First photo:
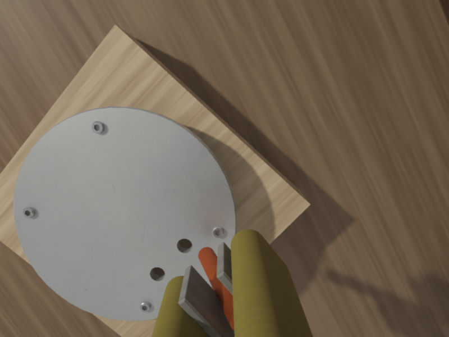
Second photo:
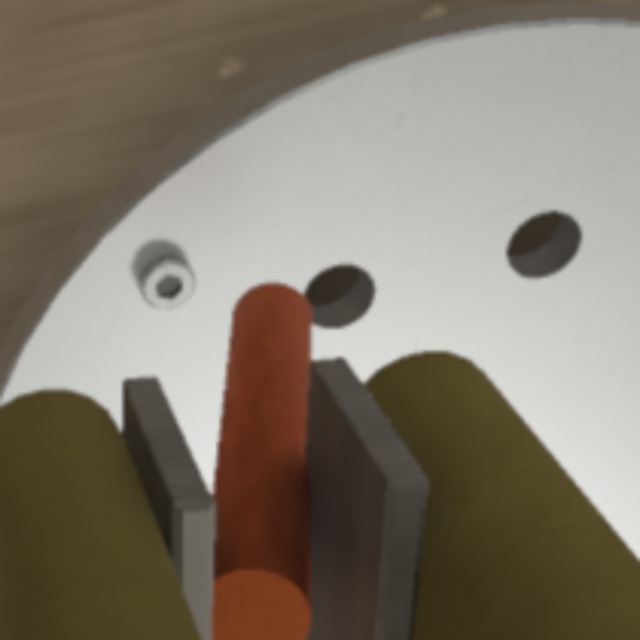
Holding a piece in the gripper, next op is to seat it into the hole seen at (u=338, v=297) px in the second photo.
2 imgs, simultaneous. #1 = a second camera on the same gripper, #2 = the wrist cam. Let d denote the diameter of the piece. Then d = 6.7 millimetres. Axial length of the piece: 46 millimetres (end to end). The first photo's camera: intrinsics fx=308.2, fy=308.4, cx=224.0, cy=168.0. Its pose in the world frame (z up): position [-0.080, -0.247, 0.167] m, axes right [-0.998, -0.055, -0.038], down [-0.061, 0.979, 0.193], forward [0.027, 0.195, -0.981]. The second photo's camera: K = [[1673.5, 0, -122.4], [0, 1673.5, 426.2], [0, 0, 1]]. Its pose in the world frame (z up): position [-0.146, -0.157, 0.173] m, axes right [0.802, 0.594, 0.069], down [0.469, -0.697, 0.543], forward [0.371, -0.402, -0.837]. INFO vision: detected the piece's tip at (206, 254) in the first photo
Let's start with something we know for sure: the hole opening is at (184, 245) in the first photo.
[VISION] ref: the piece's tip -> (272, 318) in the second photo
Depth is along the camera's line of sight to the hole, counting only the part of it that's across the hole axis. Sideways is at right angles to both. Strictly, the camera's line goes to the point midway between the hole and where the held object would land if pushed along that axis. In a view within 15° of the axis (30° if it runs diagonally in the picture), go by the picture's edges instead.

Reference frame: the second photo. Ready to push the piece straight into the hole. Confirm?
No. Tilt the piece's rear end 11° to the right and 14° away from the viewer, pivoting on its leading end. Move the piece 5.8 mm to the right and 9.2 mm away from the viewer. Then slide it straight in.

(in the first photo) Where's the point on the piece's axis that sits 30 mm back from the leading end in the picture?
(226, 291)

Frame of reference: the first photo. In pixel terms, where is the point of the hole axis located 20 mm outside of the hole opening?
(175, 269)

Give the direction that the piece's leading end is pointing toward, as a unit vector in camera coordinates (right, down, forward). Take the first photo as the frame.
[-0.26, -0.10, 0.96]

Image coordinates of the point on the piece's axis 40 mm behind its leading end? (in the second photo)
(256, 566)

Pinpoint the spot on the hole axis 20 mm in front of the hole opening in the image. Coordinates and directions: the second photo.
(412, 414)

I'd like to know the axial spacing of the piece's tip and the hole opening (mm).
11.5 mm

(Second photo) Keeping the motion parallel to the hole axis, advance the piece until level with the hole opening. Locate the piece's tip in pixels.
(238, 256)

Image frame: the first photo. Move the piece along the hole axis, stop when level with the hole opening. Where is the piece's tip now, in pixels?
(208, 242)
